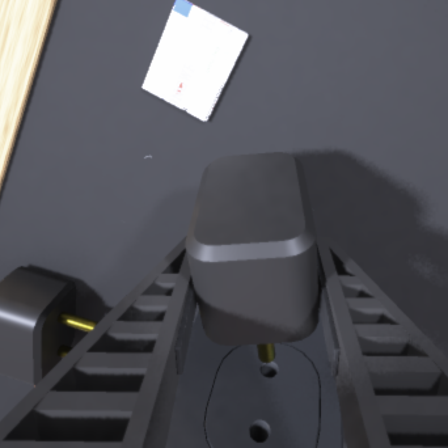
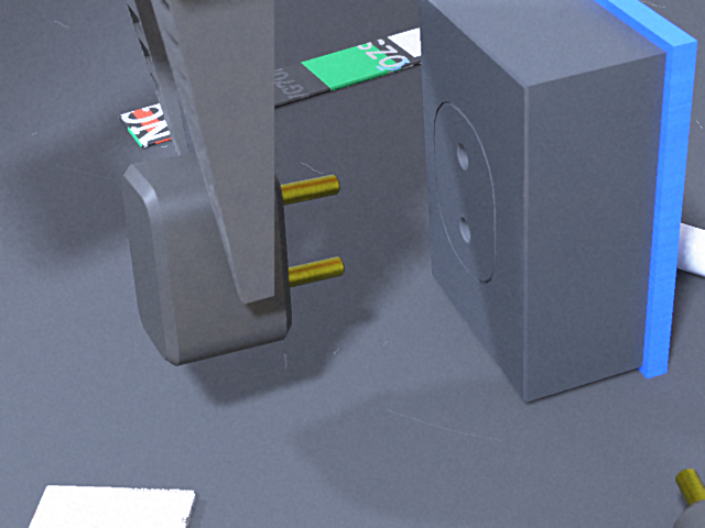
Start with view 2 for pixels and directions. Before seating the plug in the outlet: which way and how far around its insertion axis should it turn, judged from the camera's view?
clockwise 9°

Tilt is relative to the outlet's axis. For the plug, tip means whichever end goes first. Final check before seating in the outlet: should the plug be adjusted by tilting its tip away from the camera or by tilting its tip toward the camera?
It should be adjusted by tilting its tip 7° toward the camera.

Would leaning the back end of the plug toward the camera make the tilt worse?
Yes

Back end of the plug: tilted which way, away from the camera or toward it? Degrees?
Toward the camera, 7°

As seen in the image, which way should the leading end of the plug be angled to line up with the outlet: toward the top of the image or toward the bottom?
top
